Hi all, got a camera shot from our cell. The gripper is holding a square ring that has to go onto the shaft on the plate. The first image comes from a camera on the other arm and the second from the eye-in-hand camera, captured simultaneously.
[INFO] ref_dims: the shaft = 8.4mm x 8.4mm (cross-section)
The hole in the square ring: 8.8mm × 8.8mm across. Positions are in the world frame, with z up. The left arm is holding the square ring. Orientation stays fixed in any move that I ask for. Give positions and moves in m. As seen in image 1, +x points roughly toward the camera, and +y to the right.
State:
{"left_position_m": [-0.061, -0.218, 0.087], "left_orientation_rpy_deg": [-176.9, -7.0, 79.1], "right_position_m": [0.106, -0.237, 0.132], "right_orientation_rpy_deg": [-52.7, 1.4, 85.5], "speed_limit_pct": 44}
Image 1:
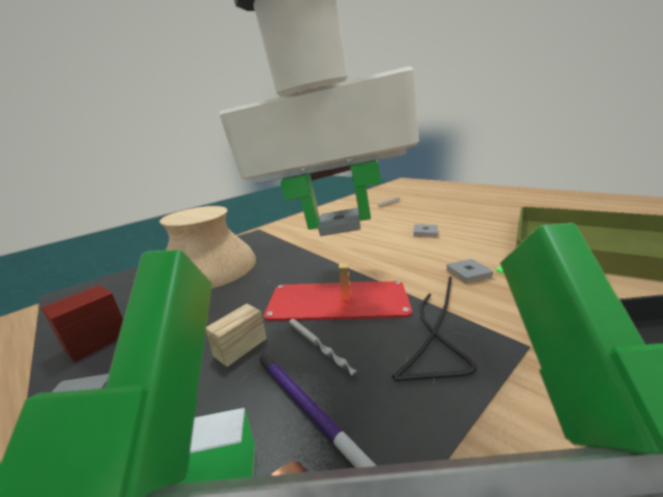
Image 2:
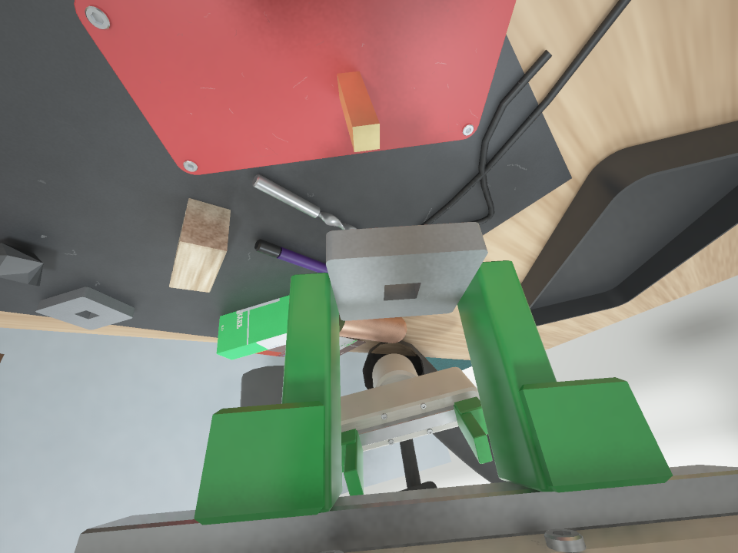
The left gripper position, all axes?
[-0.061, -0.218, 0.087]
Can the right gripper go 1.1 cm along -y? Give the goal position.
[0.106, -0.248, 0.132]
